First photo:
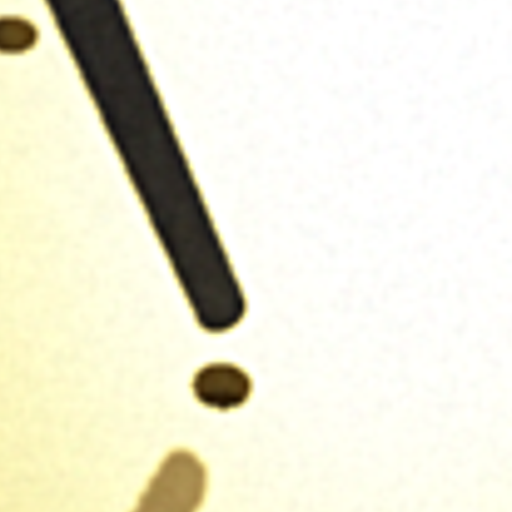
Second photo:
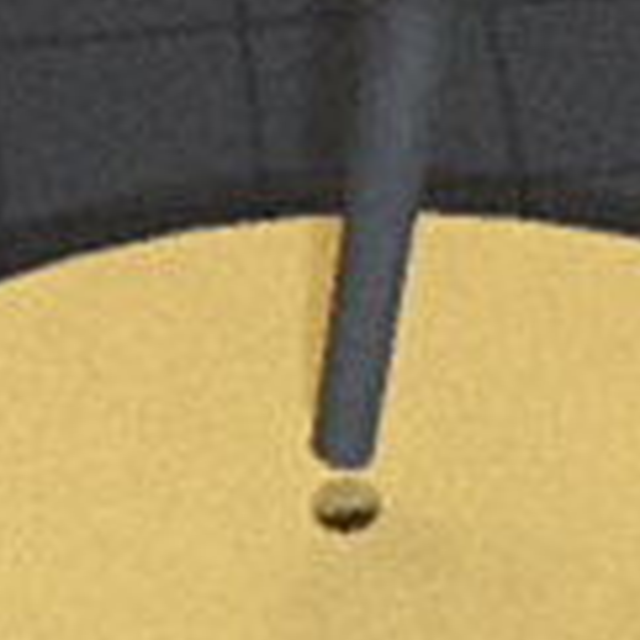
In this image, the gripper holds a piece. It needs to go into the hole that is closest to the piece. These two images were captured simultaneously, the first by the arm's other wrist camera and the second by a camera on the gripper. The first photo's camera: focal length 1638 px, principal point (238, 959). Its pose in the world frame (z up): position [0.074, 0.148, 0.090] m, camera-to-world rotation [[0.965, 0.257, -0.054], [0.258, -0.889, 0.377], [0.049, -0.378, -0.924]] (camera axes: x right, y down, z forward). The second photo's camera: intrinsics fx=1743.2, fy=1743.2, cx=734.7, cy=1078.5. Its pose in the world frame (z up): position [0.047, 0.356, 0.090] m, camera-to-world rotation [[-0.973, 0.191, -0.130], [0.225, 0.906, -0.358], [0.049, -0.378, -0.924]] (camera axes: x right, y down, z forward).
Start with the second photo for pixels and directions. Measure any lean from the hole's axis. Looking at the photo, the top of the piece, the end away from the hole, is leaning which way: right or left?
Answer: right
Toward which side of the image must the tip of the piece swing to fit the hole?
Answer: Right
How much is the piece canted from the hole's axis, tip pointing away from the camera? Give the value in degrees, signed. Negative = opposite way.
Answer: -8.5
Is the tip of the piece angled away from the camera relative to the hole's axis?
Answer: no
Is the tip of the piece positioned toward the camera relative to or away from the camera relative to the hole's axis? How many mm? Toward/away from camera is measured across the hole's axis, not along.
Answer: toward, 1 mm
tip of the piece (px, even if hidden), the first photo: (223, 314)
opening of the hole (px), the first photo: (222, 385)
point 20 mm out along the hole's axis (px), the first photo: (232, 212)
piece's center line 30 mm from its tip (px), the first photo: (100, 39)
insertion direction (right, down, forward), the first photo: [-0.05, 0.38, 0.92]
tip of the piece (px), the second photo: (341, 454)
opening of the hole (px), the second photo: (346, 505)
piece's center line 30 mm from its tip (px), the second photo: (401, 85)
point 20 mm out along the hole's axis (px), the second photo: (304, 321)
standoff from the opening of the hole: 7 mm
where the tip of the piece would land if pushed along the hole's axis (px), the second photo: (355, 516)
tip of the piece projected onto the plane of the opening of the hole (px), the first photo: (220, 373)
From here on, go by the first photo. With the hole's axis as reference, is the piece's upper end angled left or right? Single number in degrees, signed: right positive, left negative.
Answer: -19.3
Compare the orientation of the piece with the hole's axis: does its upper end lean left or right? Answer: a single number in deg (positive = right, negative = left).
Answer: -19.3
